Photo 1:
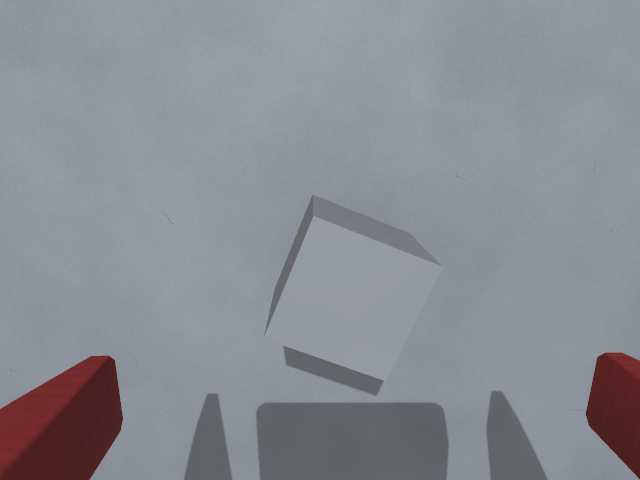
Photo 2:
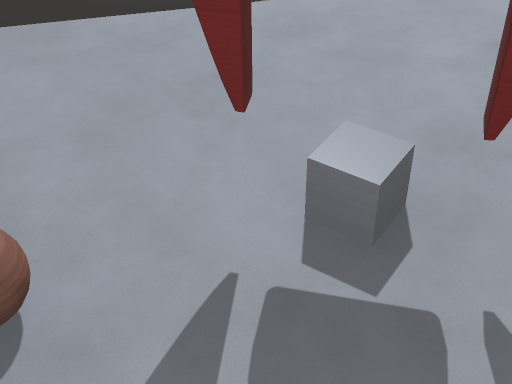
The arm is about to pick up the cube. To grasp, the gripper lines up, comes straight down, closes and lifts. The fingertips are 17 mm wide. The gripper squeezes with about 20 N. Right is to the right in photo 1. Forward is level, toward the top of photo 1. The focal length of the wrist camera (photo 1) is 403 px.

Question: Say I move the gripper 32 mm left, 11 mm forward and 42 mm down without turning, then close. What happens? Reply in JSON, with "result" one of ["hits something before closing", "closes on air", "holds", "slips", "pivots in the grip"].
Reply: {"result": "hits something before closing"}
